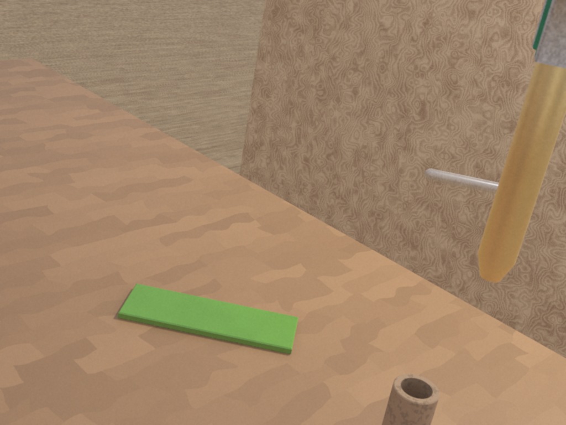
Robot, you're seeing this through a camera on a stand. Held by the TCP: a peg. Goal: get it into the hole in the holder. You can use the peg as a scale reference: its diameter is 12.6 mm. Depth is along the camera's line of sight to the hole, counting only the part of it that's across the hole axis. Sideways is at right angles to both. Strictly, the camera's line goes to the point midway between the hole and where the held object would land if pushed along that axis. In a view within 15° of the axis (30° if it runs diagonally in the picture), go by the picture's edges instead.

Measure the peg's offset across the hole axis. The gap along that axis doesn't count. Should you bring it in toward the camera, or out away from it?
Out away from it
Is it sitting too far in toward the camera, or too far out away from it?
Too far in toward the camera
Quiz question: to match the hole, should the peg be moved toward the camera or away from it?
Away from it
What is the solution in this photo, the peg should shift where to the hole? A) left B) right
A
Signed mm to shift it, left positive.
13.4 mm
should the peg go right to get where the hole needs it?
no
